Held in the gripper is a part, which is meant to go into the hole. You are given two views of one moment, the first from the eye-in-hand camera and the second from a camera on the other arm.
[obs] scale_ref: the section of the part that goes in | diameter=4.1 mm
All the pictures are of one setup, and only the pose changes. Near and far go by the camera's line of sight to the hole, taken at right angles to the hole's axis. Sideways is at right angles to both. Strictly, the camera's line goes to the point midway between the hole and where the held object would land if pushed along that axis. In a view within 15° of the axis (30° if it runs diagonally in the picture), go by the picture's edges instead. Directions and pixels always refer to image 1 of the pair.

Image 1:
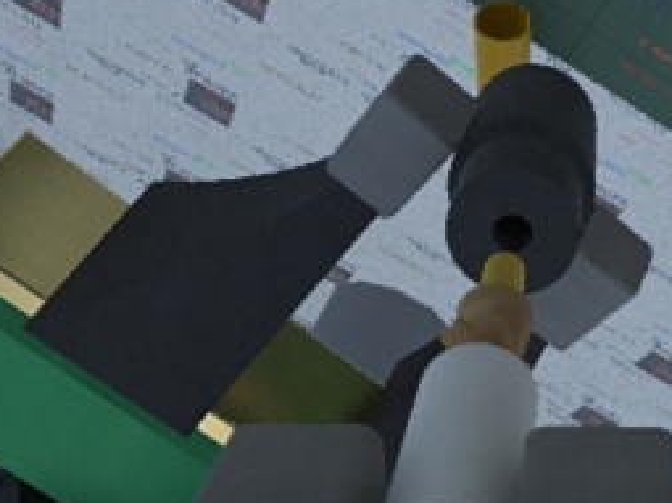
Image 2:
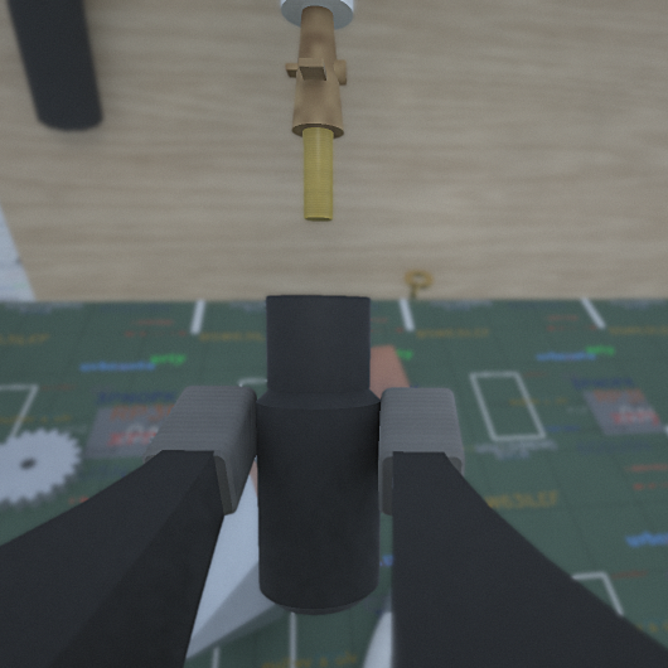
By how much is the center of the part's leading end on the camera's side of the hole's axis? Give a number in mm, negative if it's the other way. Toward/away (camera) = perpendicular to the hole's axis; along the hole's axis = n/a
0.0
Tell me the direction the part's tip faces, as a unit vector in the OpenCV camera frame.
[0.00, -0.47, 0.88]
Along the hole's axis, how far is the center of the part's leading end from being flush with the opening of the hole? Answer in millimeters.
10.5 mm

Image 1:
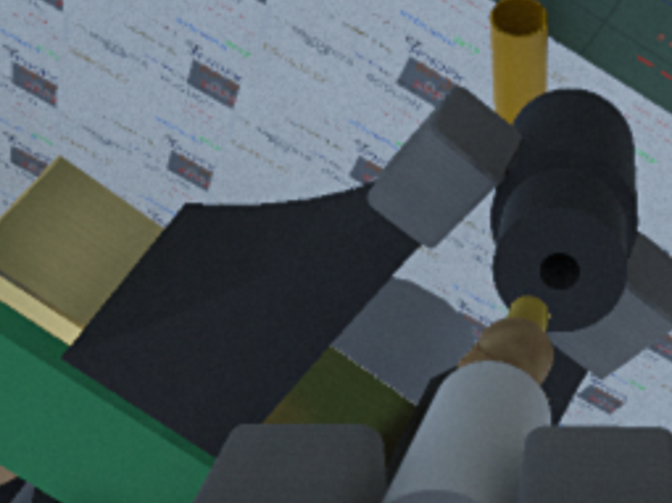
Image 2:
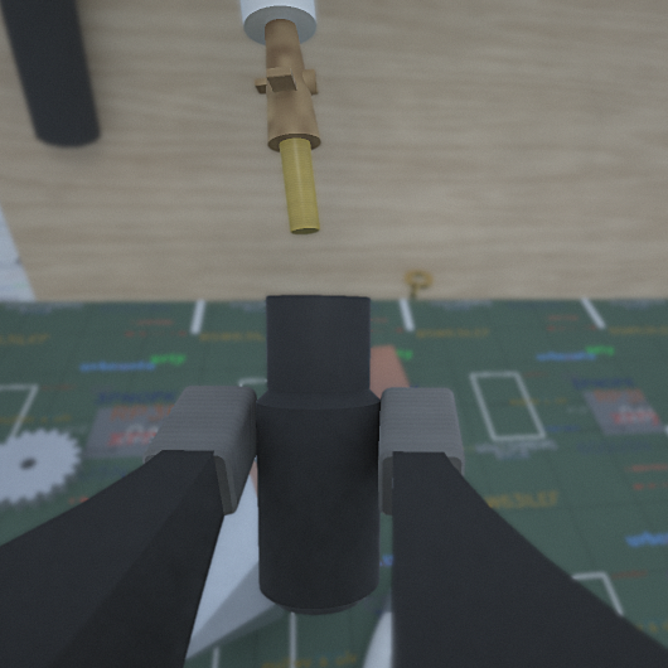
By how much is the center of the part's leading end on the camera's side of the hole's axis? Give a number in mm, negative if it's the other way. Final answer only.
-1.4
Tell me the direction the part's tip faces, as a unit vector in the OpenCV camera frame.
[0.05, -0.37, 0.93]
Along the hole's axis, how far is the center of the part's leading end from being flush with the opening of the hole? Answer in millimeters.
8.5 mm

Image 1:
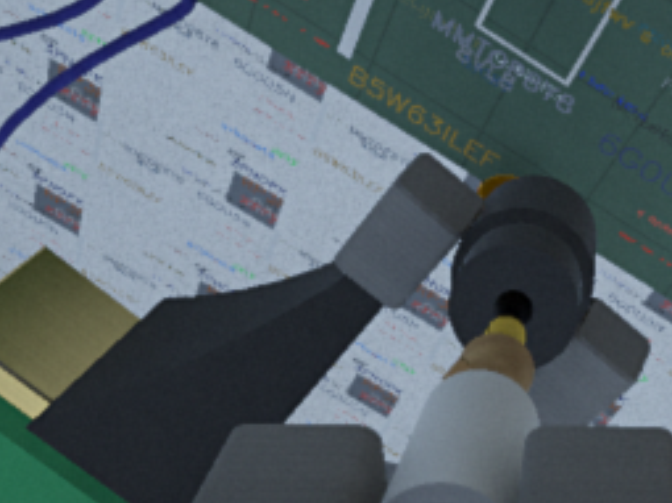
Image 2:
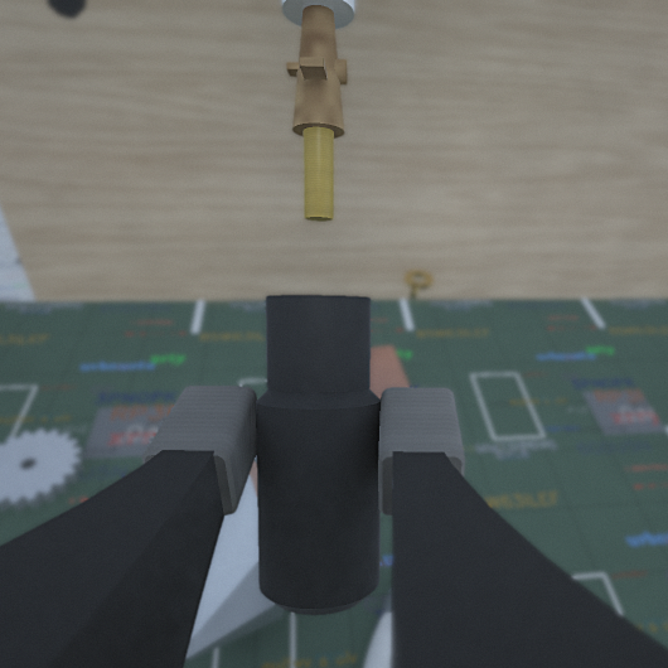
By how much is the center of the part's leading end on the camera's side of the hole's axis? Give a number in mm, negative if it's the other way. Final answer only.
0.0
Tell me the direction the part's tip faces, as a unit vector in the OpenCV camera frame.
[0.00, -0.32, 0.95]
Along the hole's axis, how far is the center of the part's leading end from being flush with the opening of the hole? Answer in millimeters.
10.6 mm

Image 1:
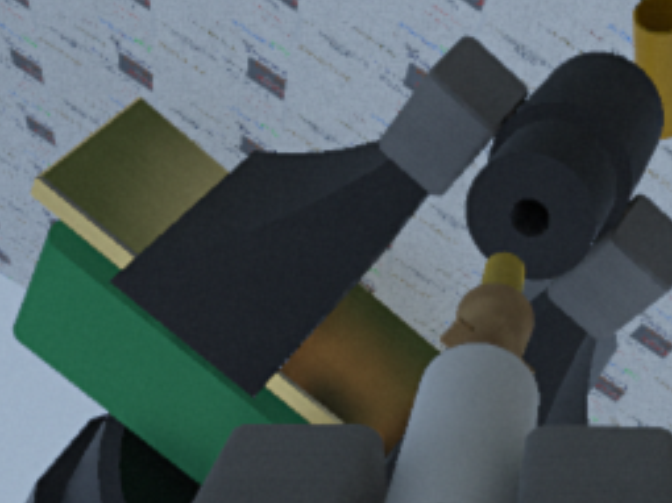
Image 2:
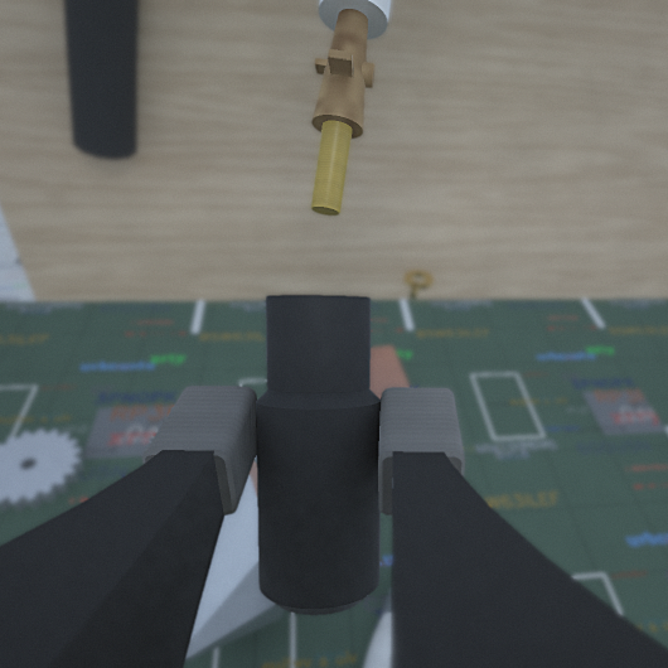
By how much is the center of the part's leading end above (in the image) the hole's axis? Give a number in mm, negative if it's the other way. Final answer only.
-1.5
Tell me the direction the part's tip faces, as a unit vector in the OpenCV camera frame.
[0.00, -0.47, 0.88]
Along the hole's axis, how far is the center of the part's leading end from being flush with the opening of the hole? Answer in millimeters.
11.5 mm

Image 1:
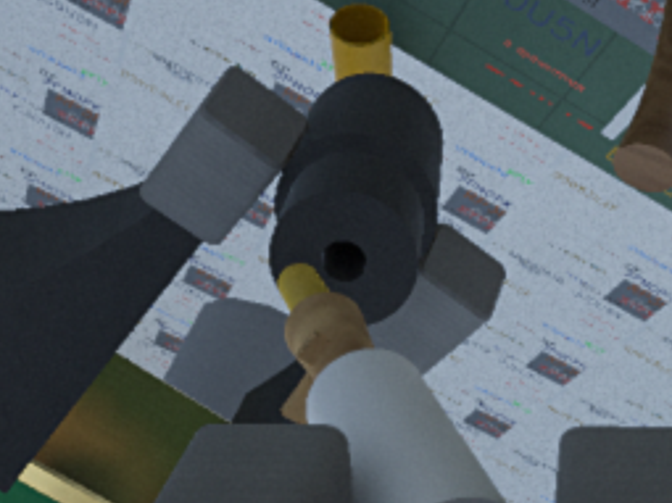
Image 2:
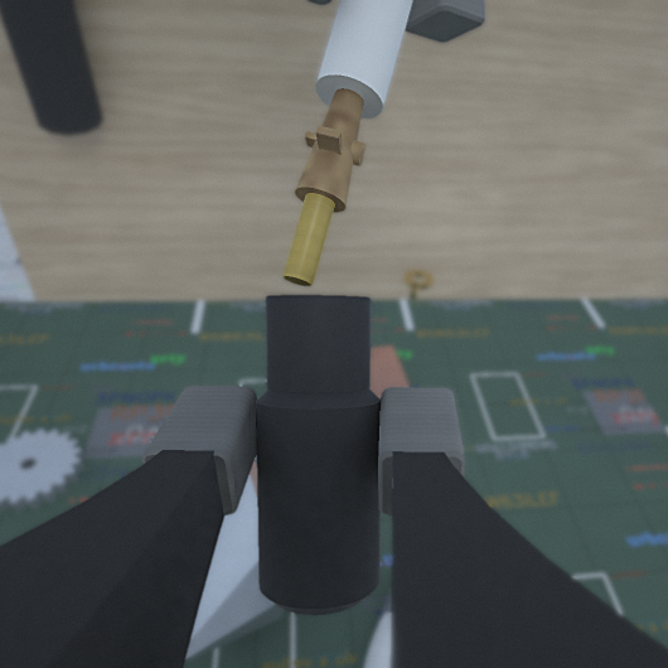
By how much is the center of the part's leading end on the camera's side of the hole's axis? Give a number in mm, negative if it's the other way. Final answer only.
-2.8
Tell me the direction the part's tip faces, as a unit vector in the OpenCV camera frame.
[-0.41, -0.43, 0.80]
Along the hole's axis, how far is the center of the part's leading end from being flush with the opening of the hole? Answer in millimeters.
1.8 mm
